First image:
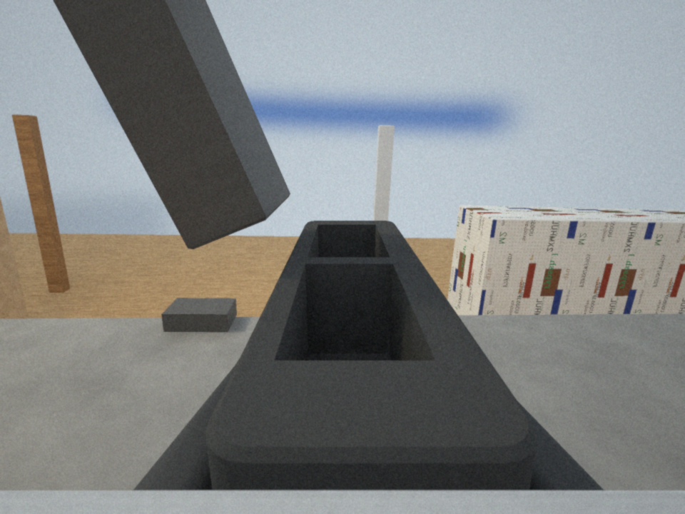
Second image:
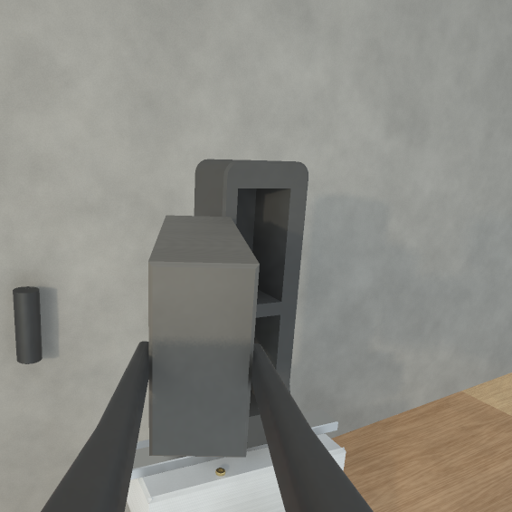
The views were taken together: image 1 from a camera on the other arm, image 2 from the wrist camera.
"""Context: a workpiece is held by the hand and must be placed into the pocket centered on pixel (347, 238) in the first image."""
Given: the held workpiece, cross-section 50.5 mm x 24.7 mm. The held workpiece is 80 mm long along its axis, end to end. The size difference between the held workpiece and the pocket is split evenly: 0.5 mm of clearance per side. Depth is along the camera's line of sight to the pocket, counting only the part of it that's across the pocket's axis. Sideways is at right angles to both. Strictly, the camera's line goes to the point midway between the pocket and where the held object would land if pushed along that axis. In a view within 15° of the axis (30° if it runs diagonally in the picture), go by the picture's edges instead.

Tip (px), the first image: [249, 218]
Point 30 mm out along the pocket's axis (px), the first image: [347, 156]
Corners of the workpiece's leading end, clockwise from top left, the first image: [193, 249], [238, 217], [288, 196], [265, 220]
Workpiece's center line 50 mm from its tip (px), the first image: [178, 71]
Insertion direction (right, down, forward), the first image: [0.00, 0.96, 0.28]
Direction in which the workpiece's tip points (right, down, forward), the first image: [0.37, 0.89, 0.27]
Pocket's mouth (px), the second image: [261, 248]
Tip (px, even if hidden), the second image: [196, 279]
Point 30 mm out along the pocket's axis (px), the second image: [300, 262]
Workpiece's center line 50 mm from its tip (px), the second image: [198, 322]
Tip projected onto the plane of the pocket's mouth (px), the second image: [188, 273]
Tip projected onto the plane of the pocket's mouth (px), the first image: [251, 244]
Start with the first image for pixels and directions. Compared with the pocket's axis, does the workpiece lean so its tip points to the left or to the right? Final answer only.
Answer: Right
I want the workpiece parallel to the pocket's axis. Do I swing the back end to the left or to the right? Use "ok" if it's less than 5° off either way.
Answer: Right
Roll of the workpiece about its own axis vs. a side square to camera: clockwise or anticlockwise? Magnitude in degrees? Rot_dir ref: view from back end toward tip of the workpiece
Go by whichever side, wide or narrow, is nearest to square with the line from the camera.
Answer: Clockwise, 17°
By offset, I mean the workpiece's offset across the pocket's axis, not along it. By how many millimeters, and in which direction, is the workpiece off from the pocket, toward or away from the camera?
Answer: 5.0 mm toward the camera
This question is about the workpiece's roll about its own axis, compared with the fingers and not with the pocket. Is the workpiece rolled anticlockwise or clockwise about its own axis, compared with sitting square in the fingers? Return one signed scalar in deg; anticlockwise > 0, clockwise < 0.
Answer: 0
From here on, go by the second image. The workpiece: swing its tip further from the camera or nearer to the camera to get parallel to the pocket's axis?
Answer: Nearer
